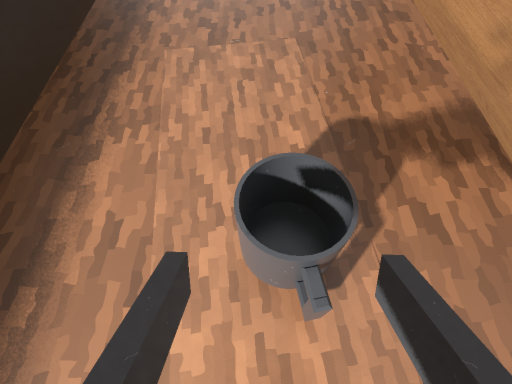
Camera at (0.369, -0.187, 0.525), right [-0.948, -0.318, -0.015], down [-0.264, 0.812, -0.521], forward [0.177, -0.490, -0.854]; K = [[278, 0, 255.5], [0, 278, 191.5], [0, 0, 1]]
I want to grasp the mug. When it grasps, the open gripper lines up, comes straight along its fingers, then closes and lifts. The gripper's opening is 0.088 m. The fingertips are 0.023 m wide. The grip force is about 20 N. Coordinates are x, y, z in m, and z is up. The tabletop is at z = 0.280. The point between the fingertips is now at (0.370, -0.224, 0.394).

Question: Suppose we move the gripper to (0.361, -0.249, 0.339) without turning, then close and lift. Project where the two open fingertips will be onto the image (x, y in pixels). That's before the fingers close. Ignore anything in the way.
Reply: (235, 263) and (366, 265)

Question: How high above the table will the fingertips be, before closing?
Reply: 0.059 m

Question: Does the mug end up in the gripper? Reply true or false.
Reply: true

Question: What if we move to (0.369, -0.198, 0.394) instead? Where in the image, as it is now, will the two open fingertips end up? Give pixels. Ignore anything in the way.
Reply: (164, 330) and (373, 334)

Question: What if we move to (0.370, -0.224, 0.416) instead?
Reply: (177, 257) and (398, 260)

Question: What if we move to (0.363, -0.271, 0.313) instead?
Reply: (244, 247) and (356, 248)

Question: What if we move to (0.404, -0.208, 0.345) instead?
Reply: (145, 300) and (288, 302)
